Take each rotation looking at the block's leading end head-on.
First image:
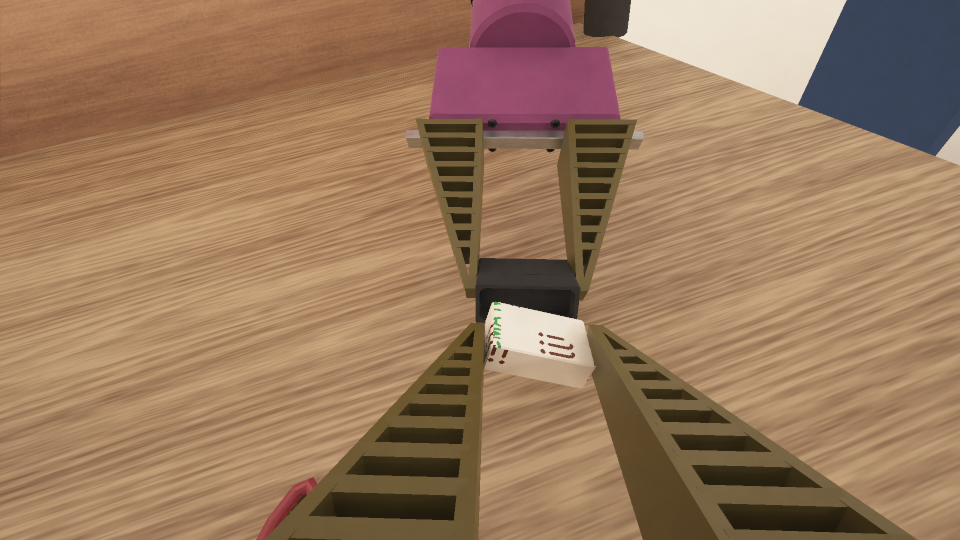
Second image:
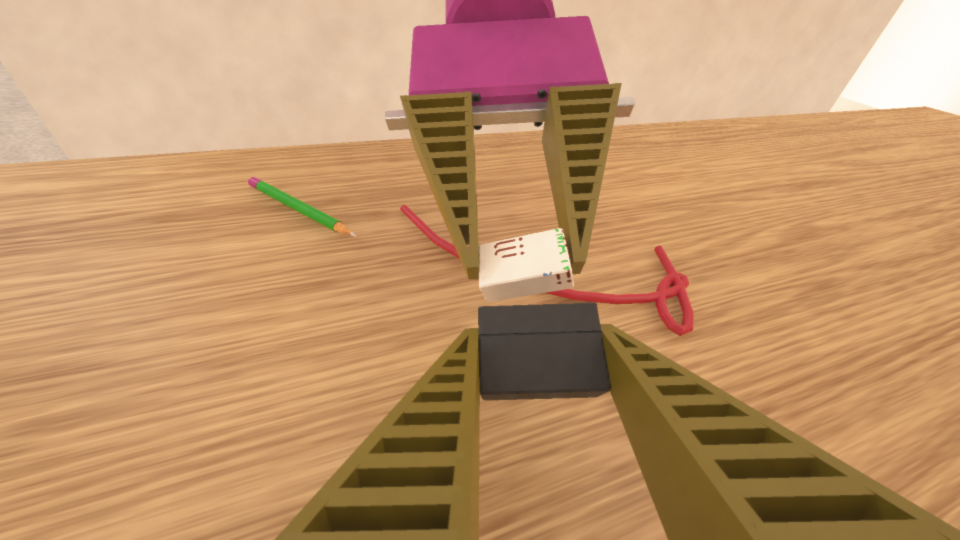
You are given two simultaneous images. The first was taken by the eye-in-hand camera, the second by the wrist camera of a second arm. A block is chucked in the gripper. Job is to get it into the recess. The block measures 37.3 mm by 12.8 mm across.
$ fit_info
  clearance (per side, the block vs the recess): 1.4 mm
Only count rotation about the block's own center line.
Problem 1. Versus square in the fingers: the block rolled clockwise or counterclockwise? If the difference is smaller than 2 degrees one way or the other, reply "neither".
counterclockwise
